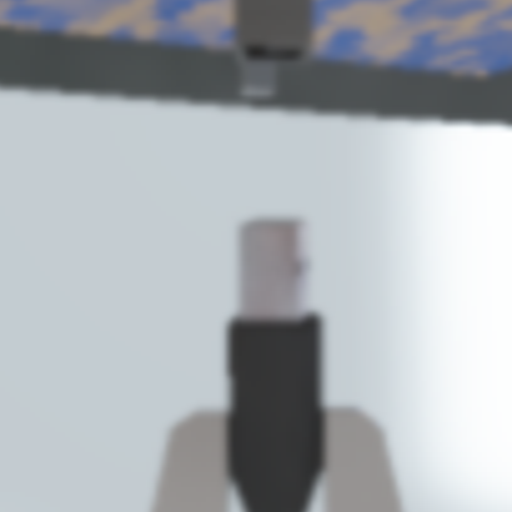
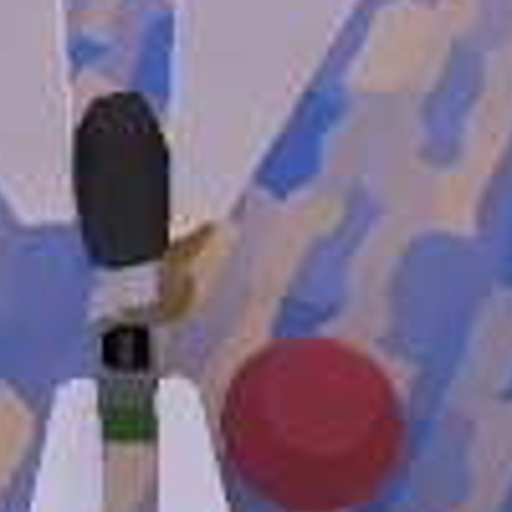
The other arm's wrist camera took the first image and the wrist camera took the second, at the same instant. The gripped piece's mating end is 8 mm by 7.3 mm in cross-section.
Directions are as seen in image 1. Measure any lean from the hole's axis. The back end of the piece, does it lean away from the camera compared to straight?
Yes

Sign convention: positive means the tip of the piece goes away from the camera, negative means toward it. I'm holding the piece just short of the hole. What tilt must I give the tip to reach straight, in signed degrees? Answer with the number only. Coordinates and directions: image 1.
10
